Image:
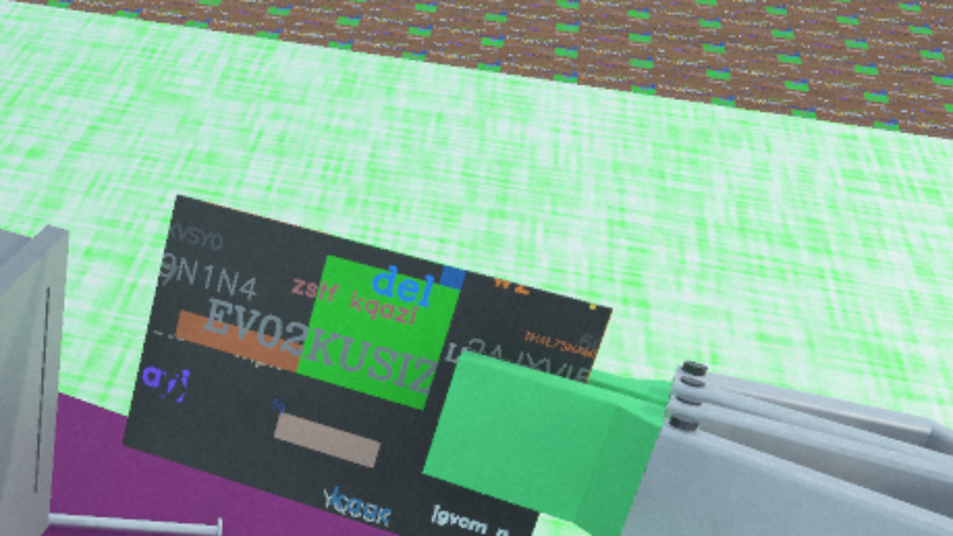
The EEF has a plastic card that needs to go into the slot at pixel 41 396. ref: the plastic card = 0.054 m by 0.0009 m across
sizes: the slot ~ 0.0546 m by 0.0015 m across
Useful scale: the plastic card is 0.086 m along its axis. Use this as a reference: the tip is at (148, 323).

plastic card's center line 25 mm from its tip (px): (261, 357)
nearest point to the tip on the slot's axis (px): (133, 426)
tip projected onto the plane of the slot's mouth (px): (51, 295)

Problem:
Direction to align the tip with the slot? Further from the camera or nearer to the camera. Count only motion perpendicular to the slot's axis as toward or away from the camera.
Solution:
further

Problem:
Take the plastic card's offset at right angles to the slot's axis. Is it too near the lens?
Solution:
Yes

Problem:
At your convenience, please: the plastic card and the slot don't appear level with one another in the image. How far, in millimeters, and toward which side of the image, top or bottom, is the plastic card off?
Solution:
Toward the top, 21.4 mm

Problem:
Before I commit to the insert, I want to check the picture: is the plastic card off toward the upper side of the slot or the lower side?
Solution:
It's off toward the upper side in the picture.

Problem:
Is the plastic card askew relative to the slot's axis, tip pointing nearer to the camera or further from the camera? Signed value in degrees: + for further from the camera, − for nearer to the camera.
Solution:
0

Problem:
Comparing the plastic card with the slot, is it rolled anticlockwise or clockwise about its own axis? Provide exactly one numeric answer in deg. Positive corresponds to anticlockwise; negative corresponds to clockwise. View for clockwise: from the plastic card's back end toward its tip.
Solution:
-17
